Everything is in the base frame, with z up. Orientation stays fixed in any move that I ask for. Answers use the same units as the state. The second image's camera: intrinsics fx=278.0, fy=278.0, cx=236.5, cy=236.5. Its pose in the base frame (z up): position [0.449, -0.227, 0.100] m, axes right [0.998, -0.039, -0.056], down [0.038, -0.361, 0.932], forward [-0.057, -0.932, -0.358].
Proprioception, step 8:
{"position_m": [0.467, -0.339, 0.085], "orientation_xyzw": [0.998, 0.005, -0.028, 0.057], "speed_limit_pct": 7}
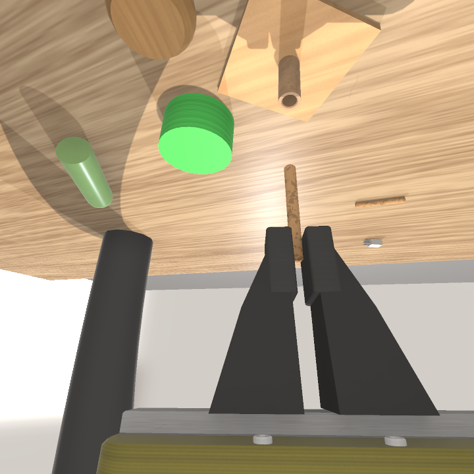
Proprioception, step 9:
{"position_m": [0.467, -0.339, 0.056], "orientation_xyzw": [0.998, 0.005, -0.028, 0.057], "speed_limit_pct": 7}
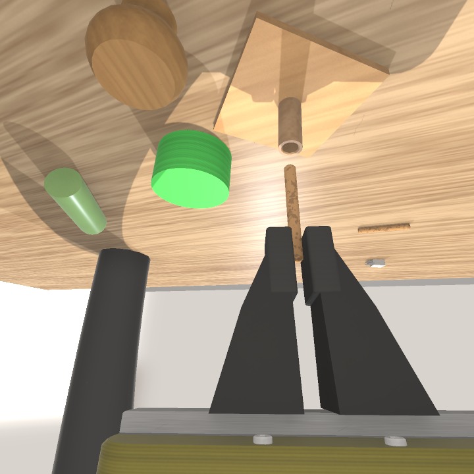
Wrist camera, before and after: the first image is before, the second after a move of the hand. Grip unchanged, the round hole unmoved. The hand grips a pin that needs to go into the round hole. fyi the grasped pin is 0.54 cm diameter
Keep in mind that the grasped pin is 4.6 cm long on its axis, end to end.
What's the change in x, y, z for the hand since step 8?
[0.000, 0.000, -0.029]
